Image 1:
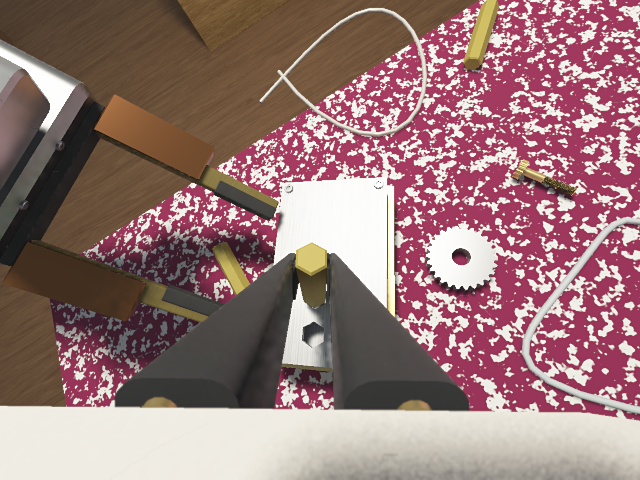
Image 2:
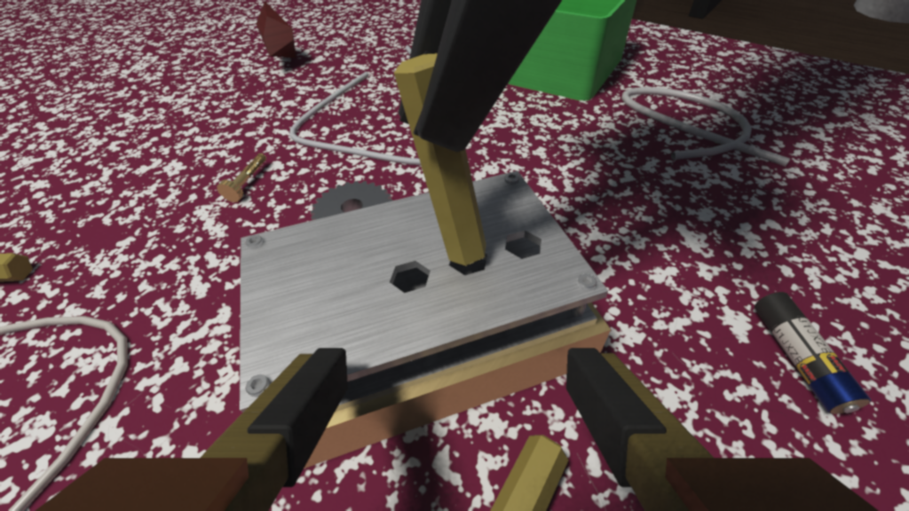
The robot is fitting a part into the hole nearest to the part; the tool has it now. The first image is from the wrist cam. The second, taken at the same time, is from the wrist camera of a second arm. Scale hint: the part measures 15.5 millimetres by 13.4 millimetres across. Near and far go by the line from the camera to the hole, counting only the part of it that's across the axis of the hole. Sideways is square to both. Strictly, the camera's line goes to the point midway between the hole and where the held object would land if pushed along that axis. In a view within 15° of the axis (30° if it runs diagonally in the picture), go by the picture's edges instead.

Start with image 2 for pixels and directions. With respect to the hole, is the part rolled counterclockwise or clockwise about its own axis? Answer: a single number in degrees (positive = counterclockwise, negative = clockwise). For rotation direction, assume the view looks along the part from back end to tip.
+4
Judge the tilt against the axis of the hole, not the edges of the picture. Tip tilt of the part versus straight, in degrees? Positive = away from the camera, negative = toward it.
-10°
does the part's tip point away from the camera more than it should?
no
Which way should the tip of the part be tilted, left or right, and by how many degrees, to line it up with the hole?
Left, 11 degrees
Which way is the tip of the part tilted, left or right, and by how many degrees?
Right, 11 degrees
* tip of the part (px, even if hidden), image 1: (314, 296)
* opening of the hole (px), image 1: (315, 296)
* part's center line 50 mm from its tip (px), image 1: (312, 271)
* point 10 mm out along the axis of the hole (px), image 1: (311, 294)
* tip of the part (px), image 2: (468, 254)
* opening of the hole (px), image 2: (468, 259)
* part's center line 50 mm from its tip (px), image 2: (435, 126)
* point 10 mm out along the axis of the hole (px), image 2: (468, 241)
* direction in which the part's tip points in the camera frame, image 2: [0.21, 0.77, 0.60]
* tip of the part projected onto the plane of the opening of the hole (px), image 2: (468, 259)
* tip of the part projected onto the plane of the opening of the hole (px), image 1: (315, 296)
